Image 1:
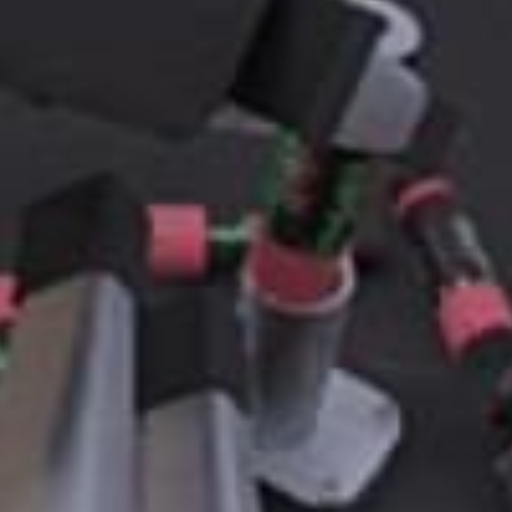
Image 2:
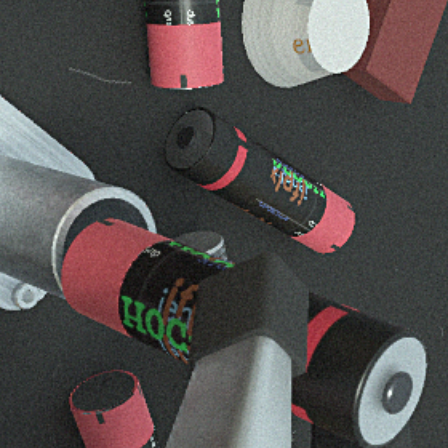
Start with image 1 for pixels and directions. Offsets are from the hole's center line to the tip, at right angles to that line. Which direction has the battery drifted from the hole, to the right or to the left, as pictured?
It has drifted to the left.

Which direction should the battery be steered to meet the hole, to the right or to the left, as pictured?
It should be steered to the right.

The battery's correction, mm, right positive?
2.0 mm

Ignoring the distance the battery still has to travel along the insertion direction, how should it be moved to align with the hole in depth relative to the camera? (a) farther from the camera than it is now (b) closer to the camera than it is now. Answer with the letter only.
a

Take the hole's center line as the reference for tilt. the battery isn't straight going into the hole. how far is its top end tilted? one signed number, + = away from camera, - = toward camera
-3°

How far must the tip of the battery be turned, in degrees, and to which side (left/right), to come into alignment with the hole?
5 degrees, right
